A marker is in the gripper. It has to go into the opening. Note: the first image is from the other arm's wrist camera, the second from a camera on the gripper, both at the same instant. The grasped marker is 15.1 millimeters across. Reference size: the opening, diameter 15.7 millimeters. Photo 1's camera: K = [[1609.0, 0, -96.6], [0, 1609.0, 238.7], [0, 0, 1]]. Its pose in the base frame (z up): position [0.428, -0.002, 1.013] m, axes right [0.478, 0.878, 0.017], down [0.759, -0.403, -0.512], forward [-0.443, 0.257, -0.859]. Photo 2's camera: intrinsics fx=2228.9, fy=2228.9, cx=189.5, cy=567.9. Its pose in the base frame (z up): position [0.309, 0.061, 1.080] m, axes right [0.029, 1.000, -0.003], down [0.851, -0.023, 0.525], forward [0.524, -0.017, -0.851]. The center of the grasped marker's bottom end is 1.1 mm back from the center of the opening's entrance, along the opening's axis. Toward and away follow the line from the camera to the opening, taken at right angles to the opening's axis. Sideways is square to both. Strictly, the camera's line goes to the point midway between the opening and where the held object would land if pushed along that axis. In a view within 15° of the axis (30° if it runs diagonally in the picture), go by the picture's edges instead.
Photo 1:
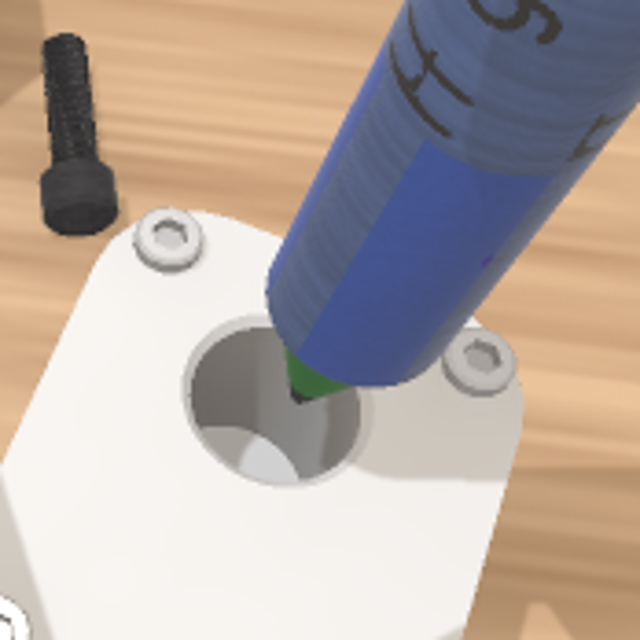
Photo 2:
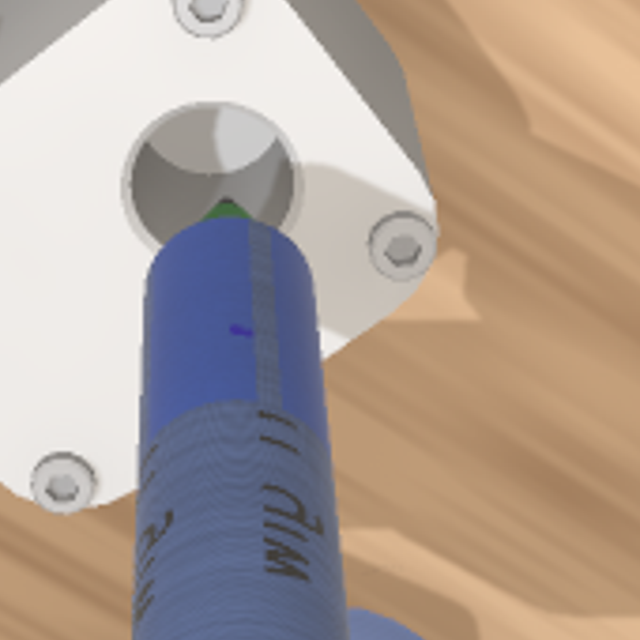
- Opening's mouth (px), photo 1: [277, 398]
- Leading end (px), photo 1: [299, 396]
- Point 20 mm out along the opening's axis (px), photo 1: [331, 292]
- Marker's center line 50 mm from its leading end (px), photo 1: [496, 85]
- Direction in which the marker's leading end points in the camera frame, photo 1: [-0.04, 0.48, 0.88]
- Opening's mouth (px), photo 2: [212, 189]
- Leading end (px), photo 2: [226, 204]
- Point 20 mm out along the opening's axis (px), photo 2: [213, 275]
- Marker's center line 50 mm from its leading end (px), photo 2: [235, 477]
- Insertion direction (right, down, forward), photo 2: [0.00, -0.52, 0.85]
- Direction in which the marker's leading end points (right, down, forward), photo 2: [0.00, -0.56, 0.83]
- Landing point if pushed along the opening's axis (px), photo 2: [226, 199]
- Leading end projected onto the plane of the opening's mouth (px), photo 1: [296, 401]
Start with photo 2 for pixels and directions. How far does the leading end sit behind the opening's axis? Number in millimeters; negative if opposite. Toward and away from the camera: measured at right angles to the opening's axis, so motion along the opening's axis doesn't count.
1
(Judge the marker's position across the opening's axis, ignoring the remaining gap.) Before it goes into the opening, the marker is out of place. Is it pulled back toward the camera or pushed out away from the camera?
Pushed out
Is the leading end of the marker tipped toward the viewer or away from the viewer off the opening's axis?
Toward
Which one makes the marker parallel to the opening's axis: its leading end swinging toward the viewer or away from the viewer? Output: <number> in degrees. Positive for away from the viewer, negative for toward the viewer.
2.2
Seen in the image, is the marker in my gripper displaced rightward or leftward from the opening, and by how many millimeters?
Rightward, 1 mm
